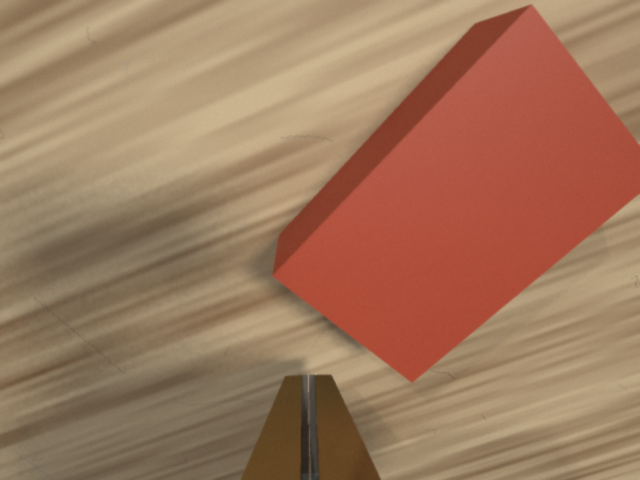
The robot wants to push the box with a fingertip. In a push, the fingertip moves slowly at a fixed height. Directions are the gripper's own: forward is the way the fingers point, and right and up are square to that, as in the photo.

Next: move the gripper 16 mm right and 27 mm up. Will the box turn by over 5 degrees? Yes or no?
No

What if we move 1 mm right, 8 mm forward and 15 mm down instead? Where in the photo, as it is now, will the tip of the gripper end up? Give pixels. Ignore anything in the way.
[313, 405]

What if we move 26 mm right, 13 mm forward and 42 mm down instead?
[394, 457]
